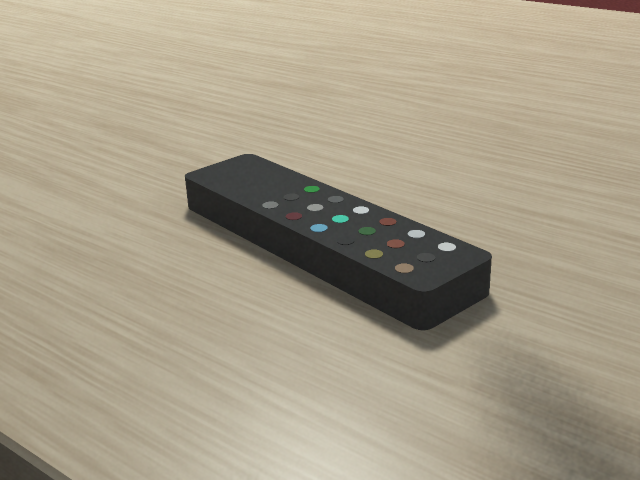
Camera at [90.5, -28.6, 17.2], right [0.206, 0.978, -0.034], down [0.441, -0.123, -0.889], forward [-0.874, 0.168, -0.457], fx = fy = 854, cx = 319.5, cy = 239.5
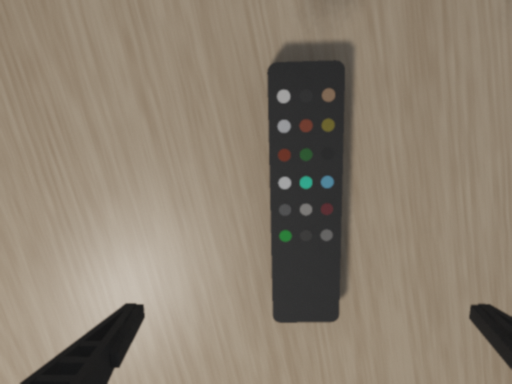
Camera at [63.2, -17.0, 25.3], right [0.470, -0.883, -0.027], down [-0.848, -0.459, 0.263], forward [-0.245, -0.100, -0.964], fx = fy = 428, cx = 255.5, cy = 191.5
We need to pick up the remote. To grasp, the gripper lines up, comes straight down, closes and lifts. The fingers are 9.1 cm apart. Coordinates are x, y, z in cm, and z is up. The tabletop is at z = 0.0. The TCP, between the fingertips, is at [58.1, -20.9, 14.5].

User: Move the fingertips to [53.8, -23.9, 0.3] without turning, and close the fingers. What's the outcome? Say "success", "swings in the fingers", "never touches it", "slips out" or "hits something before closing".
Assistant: success

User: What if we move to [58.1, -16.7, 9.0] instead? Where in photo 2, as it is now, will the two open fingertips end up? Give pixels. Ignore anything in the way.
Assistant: [86, 191] and [315, 189]

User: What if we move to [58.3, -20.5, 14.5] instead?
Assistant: [134, 298] and [460, 299]

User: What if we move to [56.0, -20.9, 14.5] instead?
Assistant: [116, 364] and [426, 366]

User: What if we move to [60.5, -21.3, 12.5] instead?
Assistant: [203, 220] and [495, 219]
